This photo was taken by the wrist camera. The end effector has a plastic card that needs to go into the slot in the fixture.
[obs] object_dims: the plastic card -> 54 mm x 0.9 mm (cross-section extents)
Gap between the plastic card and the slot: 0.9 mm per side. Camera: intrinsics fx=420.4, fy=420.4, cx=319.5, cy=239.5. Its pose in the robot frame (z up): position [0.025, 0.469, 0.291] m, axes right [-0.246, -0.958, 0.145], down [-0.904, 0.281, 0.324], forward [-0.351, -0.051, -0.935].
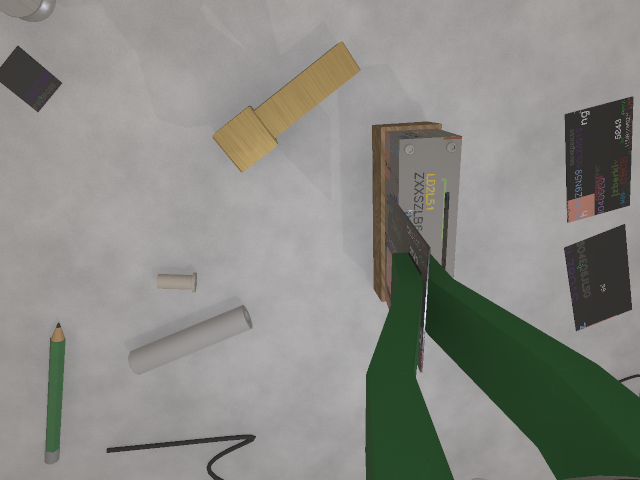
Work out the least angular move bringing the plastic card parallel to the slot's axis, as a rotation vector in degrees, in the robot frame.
[0, 0, 0]

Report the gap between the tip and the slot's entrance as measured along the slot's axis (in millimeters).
1.5 mm

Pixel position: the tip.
(388, 239)

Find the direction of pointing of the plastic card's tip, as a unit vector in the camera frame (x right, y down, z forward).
[-0.01, -0.33, 0.94]

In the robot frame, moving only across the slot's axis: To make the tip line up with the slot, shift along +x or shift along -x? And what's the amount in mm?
-x, 8.7 mm

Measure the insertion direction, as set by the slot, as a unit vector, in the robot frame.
[-0.03, -0.13, -0.99]

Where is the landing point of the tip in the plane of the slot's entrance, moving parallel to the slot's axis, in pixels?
(387, 238)

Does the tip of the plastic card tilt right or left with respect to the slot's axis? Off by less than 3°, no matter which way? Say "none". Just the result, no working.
none

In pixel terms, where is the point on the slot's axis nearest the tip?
(445, 240)

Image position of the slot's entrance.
(444, 239)

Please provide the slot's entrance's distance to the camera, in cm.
25.5 cm

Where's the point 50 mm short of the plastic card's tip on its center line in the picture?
(406, 275)
